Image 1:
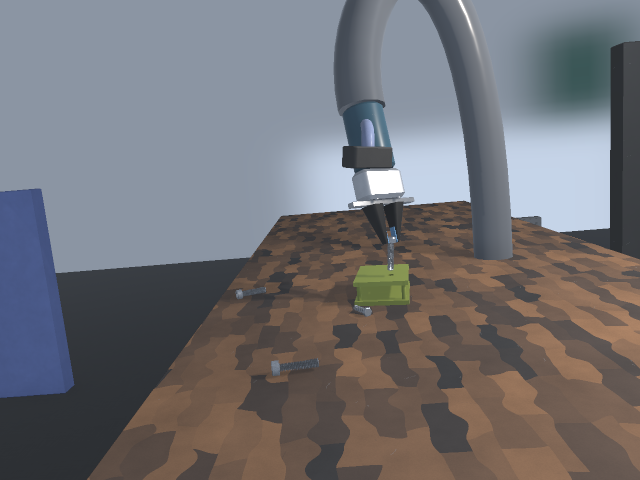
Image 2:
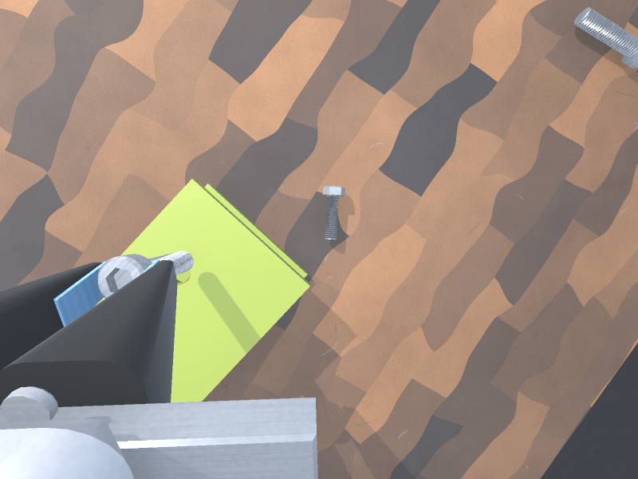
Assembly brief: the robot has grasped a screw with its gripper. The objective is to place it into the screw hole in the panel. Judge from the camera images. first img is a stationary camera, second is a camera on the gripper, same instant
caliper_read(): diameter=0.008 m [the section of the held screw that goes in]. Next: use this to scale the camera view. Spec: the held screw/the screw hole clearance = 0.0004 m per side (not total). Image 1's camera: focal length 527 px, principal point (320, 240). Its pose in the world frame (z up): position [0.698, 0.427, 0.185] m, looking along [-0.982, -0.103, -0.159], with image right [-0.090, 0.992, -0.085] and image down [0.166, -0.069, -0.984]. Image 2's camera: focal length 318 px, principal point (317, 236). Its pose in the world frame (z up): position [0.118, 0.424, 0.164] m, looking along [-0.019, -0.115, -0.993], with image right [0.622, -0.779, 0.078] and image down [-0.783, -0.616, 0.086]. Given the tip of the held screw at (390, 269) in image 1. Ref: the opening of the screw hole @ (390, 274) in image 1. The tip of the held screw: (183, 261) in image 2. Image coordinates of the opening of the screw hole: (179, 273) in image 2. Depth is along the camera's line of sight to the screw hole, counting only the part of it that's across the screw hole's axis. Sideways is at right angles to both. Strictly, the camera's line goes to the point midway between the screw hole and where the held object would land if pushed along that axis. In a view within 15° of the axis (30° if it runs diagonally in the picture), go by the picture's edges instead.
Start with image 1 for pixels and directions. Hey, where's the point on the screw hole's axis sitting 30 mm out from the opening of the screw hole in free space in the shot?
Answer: (388, 250)

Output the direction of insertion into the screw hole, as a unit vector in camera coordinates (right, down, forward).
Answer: [0.08, 0.98, 0.16]

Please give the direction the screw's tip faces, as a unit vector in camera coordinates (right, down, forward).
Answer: [0.02, 0.99, 0.16]

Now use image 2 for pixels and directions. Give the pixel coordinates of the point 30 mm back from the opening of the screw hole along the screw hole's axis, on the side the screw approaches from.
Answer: (144, 293)

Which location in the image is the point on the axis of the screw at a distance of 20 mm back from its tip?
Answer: (157, 269)

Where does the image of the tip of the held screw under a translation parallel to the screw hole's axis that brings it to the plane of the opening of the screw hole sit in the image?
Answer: (190, 257)

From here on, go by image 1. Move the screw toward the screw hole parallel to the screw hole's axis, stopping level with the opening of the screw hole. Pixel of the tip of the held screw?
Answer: (390, 276)

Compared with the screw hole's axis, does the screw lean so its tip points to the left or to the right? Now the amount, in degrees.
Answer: 4 degrees left

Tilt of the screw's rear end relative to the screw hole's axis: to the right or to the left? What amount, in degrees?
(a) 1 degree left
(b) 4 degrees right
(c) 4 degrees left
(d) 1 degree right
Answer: b

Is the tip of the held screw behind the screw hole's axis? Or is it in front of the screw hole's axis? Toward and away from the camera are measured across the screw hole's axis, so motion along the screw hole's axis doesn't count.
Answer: in front

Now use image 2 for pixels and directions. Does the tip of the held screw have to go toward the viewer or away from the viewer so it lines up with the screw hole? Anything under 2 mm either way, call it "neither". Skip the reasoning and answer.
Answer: away

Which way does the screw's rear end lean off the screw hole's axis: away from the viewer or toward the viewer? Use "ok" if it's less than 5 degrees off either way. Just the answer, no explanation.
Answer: ok

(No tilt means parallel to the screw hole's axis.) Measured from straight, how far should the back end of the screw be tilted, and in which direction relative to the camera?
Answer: 2°, toward the camera
